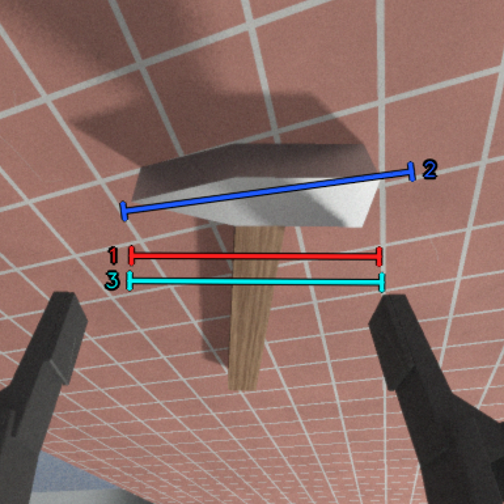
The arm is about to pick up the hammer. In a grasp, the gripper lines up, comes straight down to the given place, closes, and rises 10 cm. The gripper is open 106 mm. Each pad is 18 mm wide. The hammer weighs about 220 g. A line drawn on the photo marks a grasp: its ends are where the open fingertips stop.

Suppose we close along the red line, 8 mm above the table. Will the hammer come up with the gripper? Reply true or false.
true
